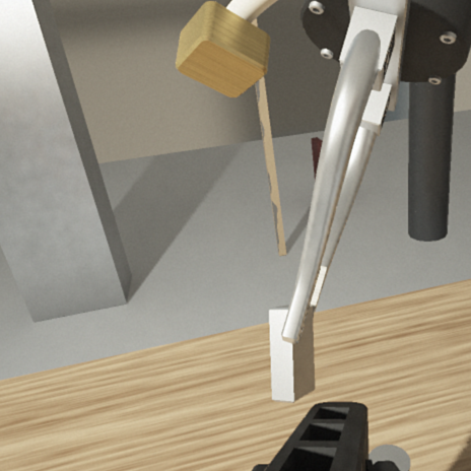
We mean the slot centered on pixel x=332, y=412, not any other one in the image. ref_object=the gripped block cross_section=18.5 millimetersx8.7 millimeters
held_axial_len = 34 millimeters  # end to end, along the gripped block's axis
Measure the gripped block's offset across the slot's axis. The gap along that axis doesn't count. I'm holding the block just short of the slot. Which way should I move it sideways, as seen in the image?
Right.

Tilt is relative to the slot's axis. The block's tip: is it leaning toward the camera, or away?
away

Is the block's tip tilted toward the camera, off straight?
No.

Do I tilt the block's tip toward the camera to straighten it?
Yes.

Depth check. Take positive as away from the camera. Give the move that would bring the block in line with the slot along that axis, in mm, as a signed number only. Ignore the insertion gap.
-27
